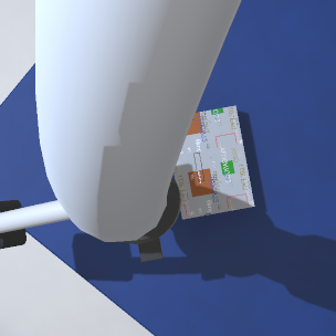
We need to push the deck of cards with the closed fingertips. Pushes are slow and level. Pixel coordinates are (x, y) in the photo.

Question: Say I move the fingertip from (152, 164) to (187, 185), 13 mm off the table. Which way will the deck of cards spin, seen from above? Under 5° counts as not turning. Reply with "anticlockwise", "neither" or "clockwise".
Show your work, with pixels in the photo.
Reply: In the photo, it goes mostly right.
The center of mass is at (208, 163).
The push's line passes below the center of mass.
Pushing right, below the center of mass, turns it counterclockwise.
Answer: anticlockwise
